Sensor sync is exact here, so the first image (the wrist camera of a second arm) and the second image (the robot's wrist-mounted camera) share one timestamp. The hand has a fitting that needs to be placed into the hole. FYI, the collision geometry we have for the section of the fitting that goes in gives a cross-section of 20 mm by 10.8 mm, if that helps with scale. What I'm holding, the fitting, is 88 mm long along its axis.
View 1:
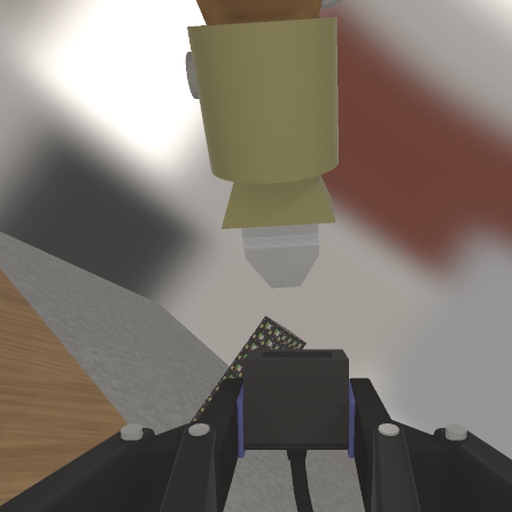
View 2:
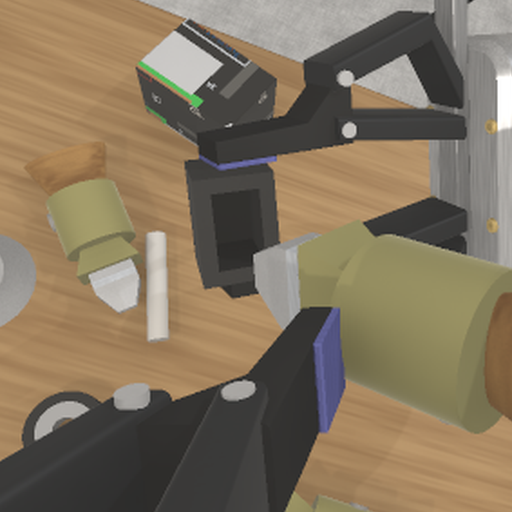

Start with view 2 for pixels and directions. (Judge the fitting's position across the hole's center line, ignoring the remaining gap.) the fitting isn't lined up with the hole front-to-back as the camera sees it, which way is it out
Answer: back, away from the camera

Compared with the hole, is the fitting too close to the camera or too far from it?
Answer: Too far

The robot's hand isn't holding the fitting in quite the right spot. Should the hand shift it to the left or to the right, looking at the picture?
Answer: It should shift it to the left.

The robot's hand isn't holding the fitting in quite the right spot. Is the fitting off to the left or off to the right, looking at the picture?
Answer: It's off to the right.

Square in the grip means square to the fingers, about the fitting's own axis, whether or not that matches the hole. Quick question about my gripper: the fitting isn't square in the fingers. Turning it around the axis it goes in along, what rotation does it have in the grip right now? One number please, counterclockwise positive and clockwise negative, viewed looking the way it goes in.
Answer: -5°

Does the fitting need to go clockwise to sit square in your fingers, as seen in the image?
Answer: No

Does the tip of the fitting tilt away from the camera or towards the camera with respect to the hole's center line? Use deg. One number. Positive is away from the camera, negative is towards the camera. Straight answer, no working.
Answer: -14
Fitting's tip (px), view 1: (286, 283)
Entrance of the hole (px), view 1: (296, 354)
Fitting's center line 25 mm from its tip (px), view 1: (278, 202)
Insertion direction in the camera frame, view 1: [0.00, 1.00, 0.01]
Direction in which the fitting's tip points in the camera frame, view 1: [0.05, 0.84, 0.53]
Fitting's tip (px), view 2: (261, 267)
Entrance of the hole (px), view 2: (239, 230)
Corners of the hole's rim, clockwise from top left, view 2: (210, 194), (259, 188), (266, 263), (219, 272)
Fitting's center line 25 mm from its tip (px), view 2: (340, 295)
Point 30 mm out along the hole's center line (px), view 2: (258, 269)
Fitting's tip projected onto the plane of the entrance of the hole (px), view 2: (248, 240)
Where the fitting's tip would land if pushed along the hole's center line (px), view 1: (286, 354)

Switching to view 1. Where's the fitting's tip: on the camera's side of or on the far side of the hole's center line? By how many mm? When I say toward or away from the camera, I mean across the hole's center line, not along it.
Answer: 1.8 mm to the camera's side

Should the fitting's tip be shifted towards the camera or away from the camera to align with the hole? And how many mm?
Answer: 1.8 mm away
